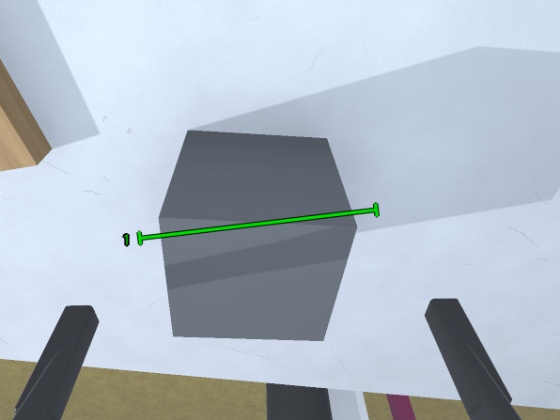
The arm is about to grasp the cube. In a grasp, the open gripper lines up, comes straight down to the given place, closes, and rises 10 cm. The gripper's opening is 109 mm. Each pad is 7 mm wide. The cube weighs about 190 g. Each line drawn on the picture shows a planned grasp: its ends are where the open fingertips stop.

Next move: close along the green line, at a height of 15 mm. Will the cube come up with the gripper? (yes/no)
yes
